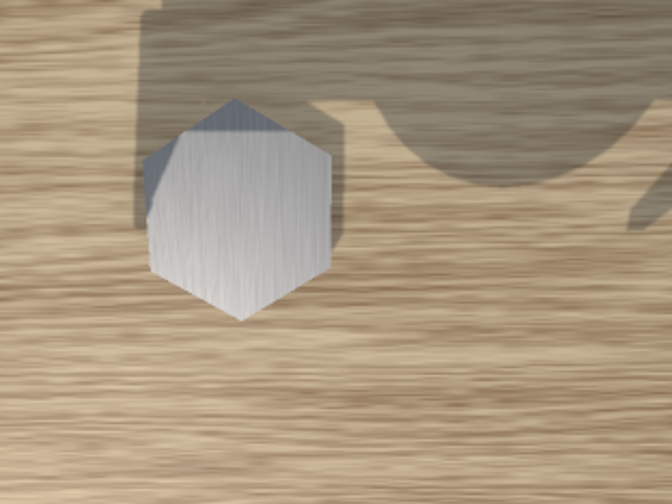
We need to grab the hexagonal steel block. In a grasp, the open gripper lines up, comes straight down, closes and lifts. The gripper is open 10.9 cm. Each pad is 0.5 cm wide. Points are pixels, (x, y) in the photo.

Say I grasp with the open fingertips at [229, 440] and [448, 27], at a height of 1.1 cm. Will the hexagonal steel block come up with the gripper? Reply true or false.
false
